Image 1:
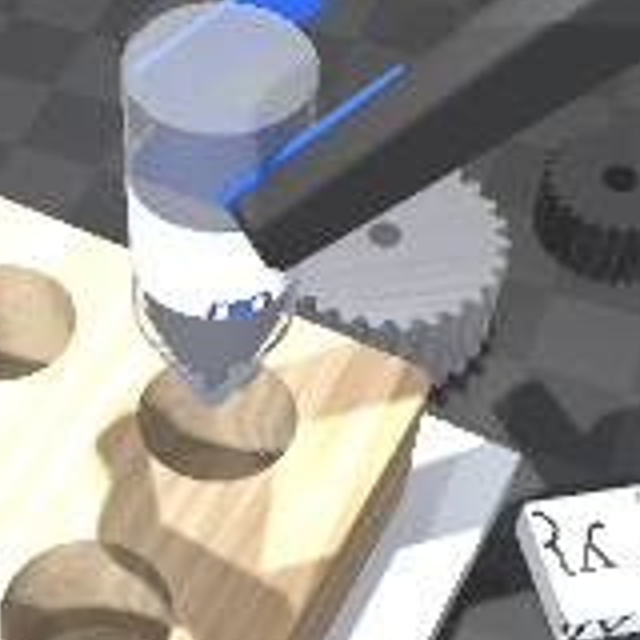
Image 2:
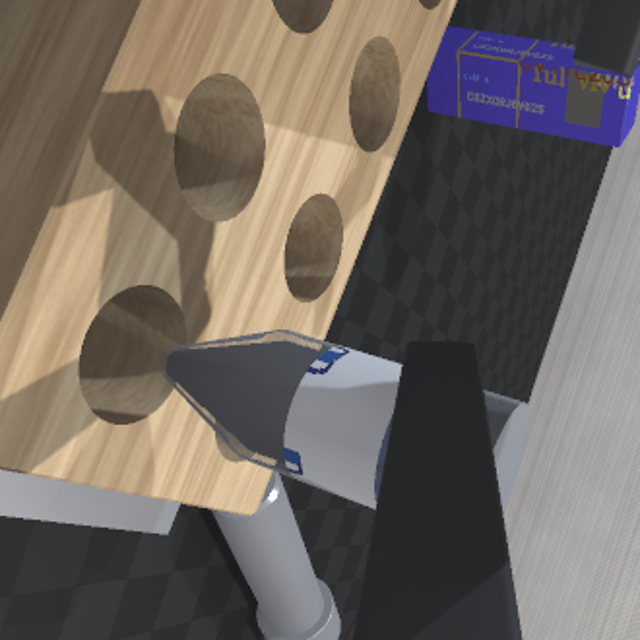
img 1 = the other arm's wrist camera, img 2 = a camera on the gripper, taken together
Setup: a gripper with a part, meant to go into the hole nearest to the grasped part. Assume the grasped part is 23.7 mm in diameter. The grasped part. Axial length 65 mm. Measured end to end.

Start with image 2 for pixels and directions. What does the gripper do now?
It's lined up and straight, so slide it straight in.
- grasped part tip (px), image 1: [211, 392]
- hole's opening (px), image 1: [217, 415]
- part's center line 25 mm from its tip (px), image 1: [214, 287]
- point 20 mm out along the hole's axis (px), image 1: [219, 337]
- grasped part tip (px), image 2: [171, 362]
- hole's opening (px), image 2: [137, 356]
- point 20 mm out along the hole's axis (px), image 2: [226, 386]
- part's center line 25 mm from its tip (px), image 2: [287, 402]
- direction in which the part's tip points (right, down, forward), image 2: [-0.91, -0.31, 0.29]
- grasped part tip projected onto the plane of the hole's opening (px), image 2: [141, 352]
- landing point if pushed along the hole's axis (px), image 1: [210, 417]
